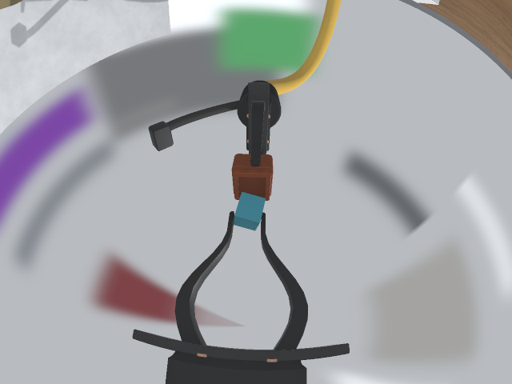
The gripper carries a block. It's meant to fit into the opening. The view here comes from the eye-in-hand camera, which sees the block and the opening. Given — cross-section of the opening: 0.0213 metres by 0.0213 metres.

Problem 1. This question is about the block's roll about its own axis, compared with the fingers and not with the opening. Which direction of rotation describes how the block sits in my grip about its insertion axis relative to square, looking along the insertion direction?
Clockwise

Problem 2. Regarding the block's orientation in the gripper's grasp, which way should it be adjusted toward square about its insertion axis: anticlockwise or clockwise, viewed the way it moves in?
Anticlockwise

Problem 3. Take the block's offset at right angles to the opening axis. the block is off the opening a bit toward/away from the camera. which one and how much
away, 6 mm

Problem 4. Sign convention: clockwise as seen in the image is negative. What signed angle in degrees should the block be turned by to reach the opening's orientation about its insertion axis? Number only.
11

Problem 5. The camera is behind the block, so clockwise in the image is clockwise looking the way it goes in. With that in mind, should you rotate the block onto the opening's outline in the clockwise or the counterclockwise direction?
Rotate it in the counterclockwise direction.

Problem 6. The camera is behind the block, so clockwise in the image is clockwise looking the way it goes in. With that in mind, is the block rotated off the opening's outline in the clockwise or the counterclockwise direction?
It's rotated off in the clockwise direction.

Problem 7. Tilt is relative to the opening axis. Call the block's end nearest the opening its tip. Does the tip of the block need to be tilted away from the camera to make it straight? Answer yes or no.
yes

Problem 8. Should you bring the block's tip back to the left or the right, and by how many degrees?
The left, 10°
